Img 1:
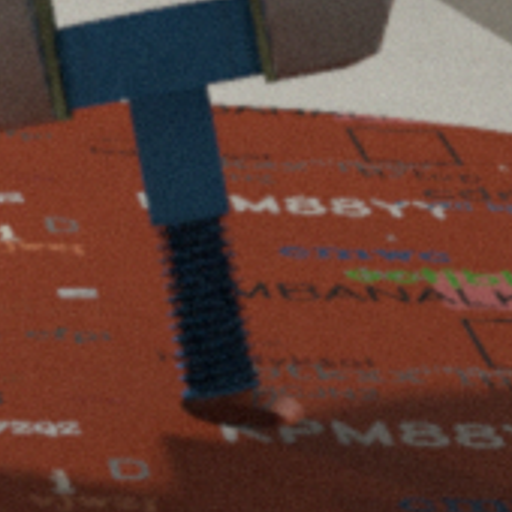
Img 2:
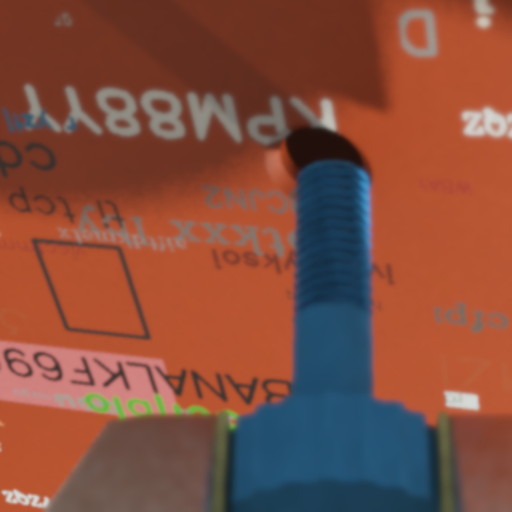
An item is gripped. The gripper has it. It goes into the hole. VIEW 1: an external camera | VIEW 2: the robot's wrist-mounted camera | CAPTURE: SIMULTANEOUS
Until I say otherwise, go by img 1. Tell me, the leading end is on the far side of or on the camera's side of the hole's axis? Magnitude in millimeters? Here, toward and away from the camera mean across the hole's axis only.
0.0 mm
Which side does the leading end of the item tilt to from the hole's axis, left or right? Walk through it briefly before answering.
Leading end at (222, 392)
20 mm back along its center line: (171, 116)
If it were straight, that would be at (243, 121)
The difference has a component of 72.2 px left
At about 14.18 px/mm, that's 72.2 / 14.18 = 5.1 mm
Its rear end leans asin(5.1 / 20) = 15° that way, so its leading end points right
So: right
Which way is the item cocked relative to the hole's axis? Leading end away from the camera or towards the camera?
towards
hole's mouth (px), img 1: (242, 408)
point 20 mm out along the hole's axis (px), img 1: (263, 138)
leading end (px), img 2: (332, 180)
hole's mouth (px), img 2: (318, 168)
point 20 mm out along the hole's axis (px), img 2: (240, 353)
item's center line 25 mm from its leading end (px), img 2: (332, 483)
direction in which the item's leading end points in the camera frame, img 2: [0.00, -0.80, 0.59]
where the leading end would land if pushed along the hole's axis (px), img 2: (336, 171)
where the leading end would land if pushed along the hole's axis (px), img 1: (221, 406)
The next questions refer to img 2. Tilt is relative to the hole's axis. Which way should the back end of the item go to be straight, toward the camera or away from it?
Toward the camera, by 9°.
